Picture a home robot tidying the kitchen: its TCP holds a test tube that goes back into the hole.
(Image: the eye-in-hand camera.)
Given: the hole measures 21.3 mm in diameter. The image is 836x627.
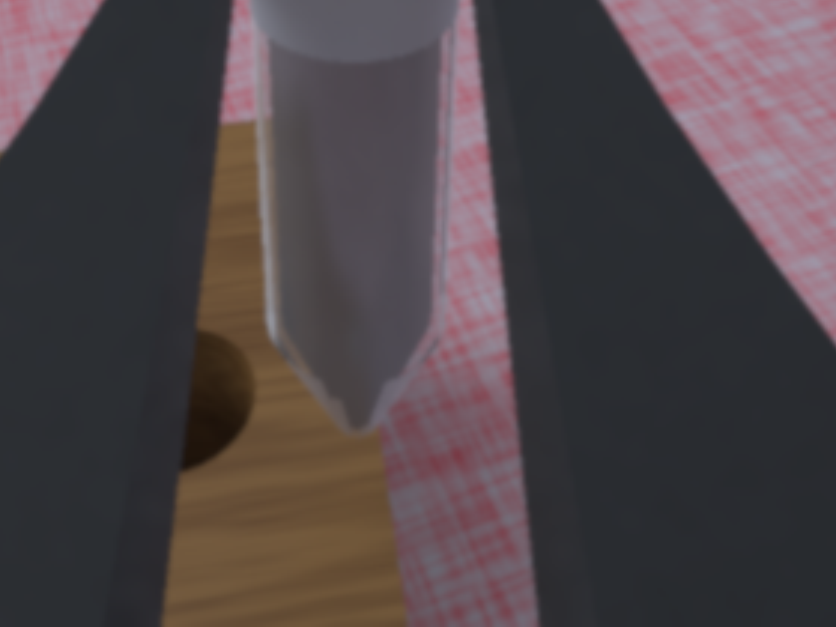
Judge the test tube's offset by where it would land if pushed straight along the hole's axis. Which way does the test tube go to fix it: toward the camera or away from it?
Away from the camera, 15.3 mm.

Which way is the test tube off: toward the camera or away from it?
Toward the camera, 15.3 mm.

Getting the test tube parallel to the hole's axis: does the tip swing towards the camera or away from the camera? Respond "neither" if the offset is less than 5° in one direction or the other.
neither

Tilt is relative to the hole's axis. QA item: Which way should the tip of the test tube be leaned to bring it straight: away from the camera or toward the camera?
The tip should be leaned 2° away from the camera.

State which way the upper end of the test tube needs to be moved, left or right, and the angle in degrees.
Left, 3 degrees

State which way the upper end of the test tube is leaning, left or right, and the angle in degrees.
Right, 3 degrees

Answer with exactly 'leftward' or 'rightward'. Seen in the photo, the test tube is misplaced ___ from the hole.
rightward
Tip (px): x=357, y=419
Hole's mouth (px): x=169, y=398
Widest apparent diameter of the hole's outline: 178 px
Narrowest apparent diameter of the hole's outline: 141 px
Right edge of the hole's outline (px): x=255, y=380
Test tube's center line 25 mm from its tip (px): x=356, y=255
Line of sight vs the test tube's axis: 38°
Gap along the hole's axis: 9.6 mm
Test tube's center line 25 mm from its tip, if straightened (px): x=344, y=263
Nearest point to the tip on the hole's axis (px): x=159, y=346
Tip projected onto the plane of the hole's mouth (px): x=361, y=471
